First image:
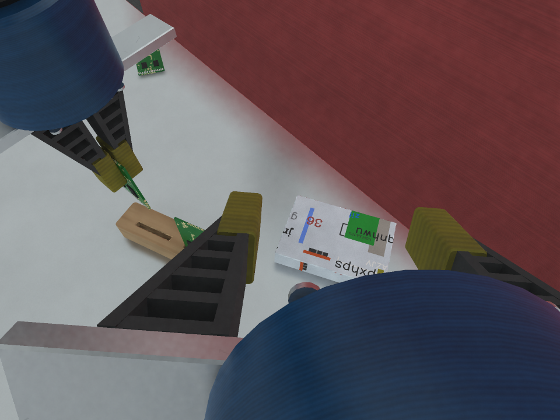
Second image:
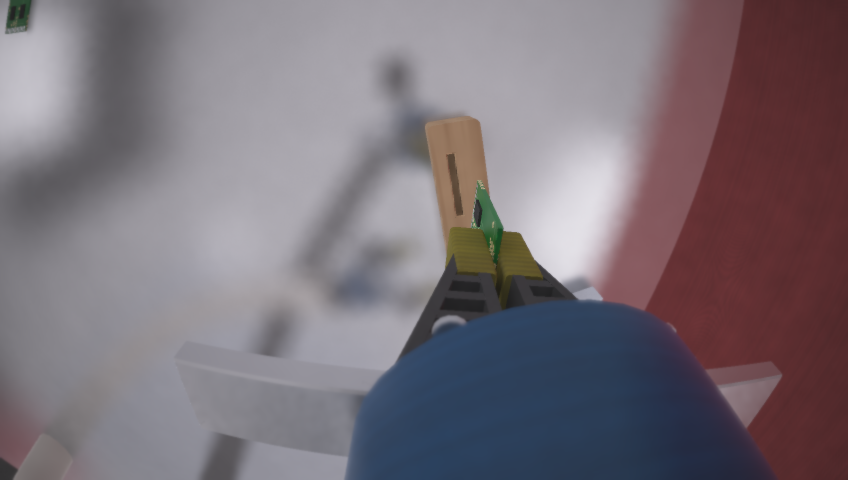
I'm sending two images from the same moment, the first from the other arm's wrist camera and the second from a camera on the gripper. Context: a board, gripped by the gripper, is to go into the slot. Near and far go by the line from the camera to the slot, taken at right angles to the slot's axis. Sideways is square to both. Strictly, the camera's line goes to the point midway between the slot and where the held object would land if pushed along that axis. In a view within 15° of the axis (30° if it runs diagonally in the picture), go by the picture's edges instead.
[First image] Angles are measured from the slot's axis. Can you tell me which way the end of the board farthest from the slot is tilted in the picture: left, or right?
Left
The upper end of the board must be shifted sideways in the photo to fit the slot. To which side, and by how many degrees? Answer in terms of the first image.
Right, 3.7°
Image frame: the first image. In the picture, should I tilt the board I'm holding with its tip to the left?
Yes
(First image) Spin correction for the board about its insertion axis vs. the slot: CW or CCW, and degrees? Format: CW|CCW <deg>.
CCW 14.7
